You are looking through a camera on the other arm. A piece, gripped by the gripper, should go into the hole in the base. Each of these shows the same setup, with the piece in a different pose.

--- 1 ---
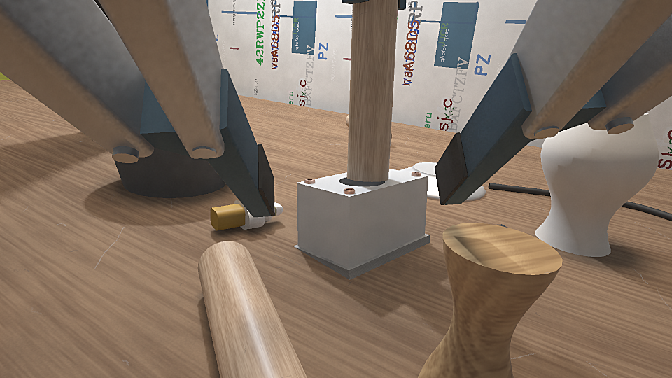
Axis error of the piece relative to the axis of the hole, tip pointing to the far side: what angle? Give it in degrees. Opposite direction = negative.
-3
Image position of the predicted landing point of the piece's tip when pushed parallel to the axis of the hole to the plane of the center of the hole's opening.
(367, 179)
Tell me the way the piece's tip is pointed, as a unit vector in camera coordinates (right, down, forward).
[-0.03, 0.98, 0.20]
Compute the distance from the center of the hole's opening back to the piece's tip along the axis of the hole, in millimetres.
1

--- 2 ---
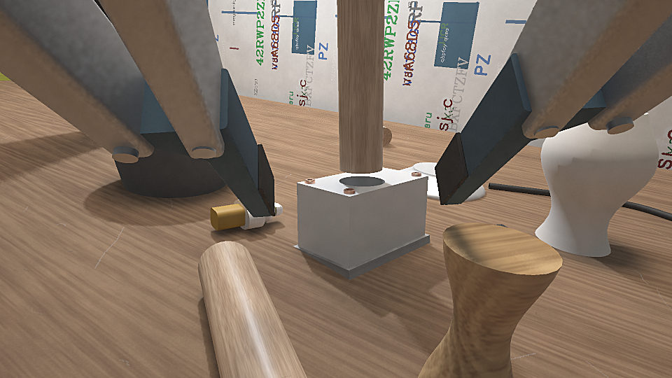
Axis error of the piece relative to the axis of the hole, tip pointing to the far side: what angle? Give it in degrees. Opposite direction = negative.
2
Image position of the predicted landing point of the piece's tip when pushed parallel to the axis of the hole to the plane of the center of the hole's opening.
(360, 181)
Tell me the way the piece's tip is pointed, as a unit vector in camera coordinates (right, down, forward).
[0.02, 0.96, 0.27]
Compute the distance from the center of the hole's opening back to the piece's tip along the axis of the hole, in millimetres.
8
